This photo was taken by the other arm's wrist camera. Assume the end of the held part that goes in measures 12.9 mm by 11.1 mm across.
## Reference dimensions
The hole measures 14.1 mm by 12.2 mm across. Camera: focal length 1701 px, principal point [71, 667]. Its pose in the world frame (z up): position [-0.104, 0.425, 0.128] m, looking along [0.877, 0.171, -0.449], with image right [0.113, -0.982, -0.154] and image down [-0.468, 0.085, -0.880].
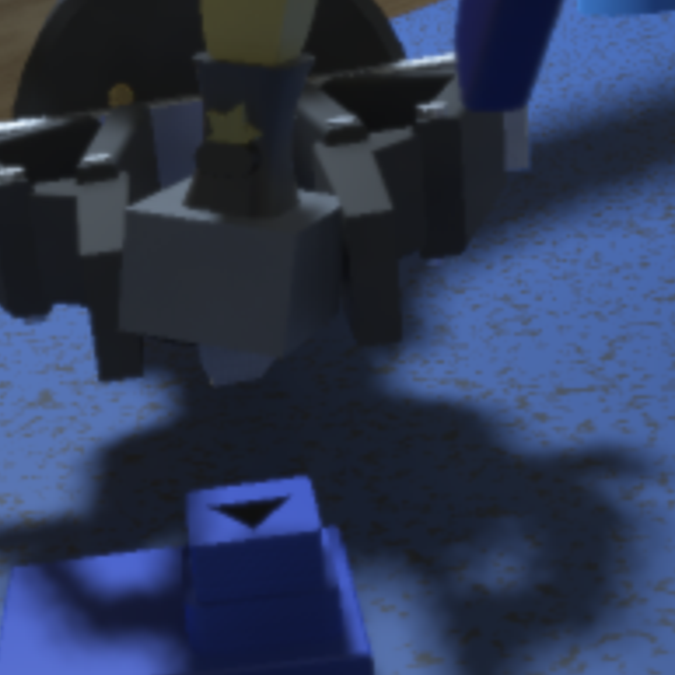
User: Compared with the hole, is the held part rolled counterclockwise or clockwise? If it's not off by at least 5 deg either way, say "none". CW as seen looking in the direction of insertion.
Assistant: Clockwise
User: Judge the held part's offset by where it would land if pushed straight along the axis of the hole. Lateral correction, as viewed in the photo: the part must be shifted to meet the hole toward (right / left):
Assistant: Right
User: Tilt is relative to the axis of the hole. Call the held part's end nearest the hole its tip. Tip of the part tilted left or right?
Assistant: Left
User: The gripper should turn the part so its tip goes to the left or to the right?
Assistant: So the tip goes to the right.
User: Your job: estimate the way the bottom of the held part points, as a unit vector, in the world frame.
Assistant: [-0.01, 0.20, -0.98]
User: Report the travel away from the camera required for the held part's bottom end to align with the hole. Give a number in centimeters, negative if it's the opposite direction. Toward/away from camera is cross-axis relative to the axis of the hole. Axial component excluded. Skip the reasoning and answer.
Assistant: 0.17
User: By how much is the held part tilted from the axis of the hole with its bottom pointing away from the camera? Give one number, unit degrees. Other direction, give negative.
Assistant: 0
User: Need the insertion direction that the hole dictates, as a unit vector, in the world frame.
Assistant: [0.00, 0.00, -1.00]
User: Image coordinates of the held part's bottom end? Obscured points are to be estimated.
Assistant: [225, 376]
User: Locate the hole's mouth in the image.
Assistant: [251, 510]
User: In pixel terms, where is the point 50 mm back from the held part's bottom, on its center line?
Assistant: [257, 24]
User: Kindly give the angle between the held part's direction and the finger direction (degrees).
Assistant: 90 deg
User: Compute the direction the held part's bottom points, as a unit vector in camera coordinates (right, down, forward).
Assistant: [-0.05, 0.89, 0.46]
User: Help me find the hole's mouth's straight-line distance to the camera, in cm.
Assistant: 27.0 cm
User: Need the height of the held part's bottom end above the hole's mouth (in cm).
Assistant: 2.27 cm
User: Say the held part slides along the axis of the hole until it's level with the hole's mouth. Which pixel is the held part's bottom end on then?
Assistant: [242, 515]
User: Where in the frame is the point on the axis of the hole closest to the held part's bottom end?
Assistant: [235, 372]
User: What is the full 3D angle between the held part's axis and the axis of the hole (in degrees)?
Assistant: 11 deg
